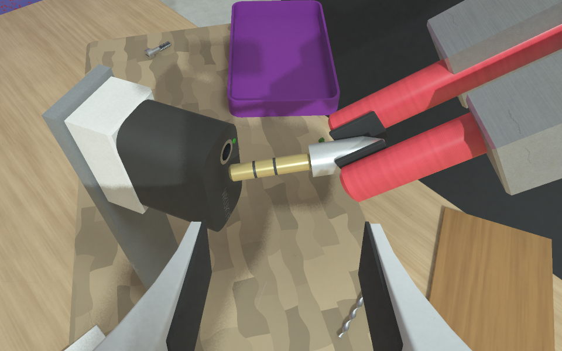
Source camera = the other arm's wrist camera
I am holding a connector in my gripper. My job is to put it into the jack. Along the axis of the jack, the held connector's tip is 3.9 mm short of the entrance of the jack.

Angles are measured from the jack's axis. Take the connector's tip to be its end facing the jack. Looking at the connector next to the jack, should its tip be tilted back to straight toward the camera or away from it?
Its tip should be tilted back away from the camera.

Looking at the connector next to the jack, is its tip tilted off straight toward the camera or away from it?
Its tip is tilted off toward the camera.

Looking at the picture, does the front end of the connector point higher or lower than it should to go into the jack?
lower

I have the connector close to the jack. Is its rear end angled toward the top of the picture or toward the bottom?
Top

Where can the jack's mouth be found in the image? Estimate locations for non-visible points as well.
(226,151)

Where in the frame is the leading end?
(229,173)

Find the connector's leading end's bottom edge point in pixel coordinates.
(230,179)

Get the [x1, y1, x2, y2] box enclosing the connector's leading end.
[228, 167, 231, 179]

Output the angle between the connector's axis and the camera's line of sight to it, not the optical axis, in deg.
79°

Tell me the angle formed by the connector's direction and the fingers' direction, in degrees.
24°

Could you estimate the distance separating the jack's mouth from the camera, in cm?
15.4 cm

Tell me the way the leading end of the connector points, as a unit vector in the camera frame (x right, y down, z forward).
[-0.99, 0.15, 0.07]

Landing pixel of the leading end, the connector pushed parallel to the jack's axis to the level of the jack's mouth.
(220,170)

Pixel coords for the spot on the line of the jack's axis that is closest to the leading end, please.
(235,154)
